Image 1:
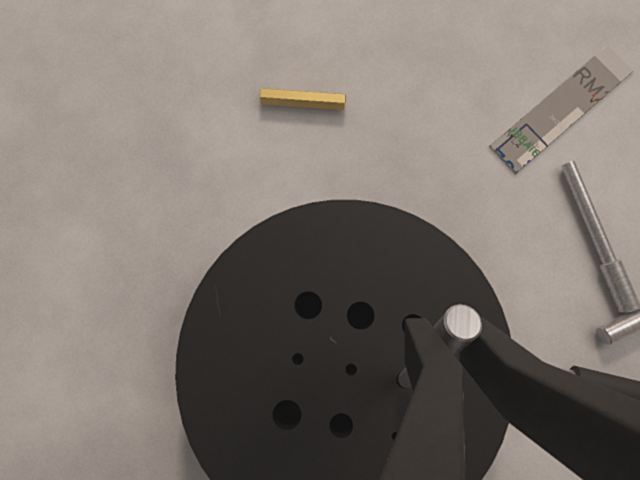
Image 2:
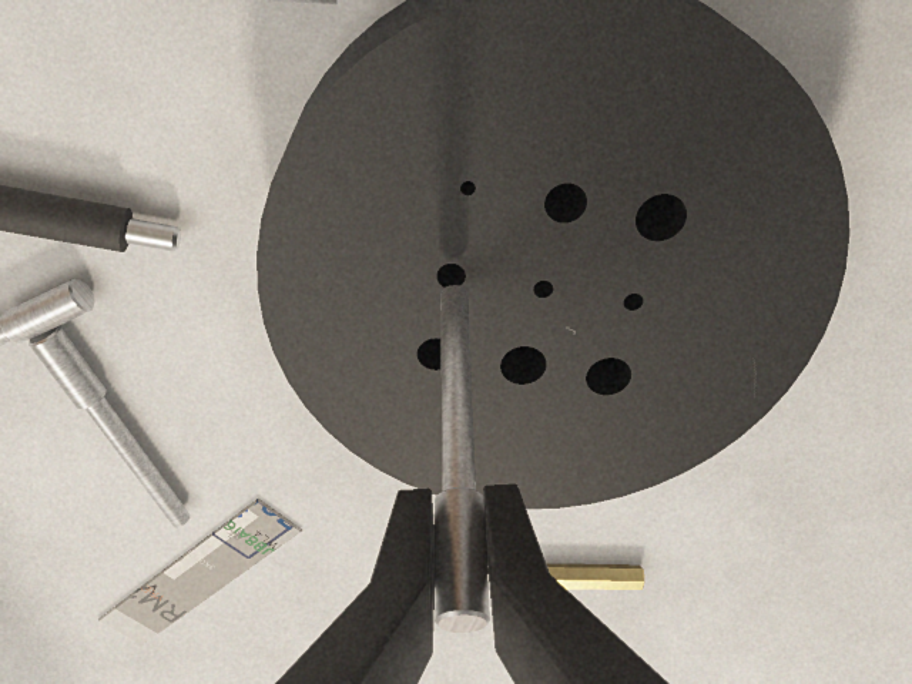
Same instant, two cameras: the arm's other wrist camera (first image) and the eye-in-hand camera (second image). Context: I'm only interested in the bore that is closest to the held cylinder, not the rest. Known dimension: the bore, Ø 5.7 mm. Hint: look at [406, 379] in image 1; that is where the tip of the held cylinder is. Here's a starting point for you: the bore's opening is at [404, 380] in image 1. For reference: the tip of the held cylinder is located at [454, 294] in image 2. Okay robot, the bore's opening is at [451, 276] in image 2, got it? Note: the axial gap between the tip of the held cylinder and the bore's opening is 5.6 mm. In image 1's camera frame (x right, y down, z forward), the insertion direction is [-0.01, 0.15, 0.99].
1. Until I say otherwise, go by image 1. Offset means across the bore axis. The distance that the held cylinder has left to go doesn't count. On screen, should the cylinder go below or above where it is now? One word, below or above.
below
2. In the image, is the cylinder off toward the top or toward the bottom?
Top
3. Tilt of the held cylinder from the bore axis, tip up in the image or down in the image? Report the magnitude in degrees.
18° down
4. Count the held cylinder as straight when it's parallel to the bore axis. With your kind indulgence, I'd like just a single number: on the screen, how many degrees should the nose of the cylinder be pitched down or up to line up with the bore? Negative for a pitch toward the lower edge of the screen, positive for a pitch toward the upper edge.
+18°
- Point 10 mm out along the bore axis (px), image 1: [410, 384]
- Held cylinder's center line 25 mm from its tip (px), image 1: [423, 362]
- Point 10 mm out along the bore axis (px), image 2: [452, 301]
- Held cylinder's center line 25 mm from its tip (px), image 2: [457, 402]
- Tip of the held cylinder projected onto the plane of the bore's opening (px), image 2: [453, 280]
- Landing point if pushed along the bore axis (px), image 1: [403, 377]
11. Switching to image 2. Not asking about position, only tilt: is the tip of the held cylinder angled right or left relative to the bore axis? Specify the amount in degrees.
1° right
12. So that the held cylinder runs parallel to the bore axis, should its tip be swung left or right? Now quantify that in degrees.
1° left
